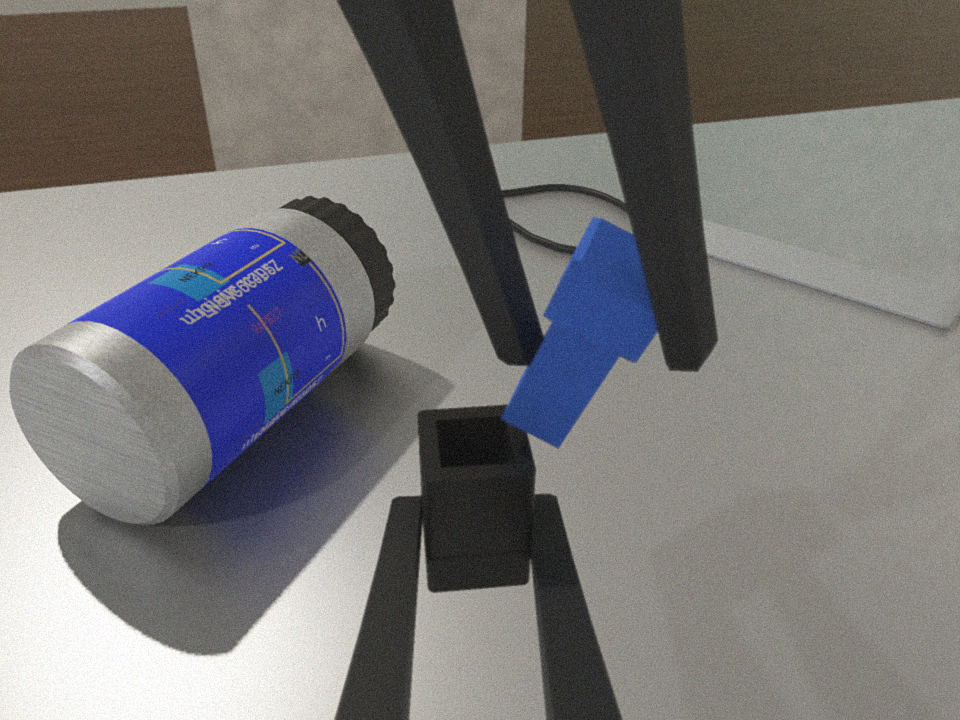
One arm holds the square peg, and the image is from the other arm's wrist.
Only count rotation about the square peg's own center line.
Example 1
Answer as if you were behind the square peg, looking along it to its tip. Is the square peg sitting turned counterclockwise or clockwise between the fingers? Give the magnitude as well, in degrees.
17 degrees counterclockwise
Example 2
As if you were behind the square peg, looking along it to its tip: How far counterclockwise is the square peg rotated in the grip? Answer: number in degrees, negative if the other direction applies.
17
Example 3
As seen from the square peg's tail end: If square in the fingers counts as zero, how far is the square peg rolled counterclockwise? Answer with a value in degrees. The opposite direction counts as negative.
17
